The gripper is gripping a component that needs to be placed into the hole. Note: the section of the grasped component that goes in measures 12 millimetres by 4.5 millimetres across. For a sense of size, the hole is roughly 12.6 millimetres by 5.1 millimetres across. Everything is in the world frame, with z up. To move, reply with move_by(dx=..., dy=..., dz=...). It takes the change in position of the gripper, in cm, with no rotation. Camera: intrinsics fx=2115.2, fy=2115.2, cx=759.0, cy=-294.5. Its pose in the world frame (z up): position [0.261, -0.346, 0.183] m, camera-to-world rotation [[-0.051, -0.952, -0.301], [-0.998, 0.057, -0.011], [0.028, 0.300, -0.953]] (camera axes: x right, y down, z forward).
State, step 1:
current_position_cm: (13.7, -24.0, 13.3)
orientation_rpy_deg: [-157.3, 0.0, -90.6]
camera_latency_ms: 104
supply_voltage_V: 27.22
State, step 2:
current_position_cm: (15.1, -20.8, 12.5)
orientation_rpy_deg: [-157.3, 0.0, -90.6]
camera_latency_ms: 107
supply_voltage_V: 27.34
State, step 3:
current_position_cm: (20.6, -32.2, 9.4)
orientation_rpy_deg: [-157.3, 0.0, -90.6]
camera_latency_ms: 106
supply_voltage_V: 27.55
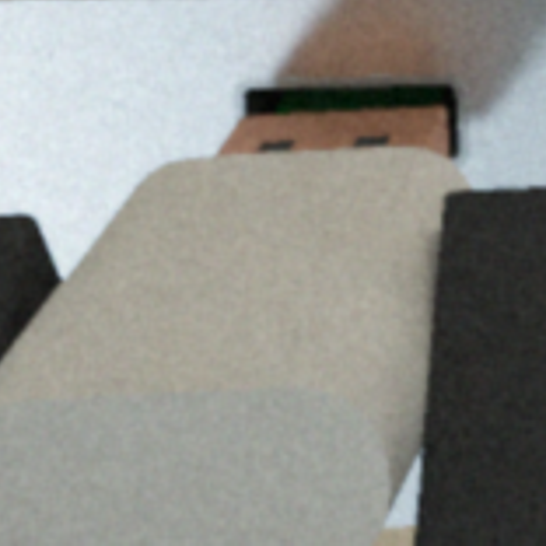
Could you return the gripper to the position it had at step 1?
move_by(dx=-6.9, dy=8.2, dz=3.9)

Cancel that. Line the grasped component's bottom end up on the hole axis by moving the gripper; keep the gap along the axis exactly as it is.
move_by(dx=0.0, dy=0.0, dz=0.0)
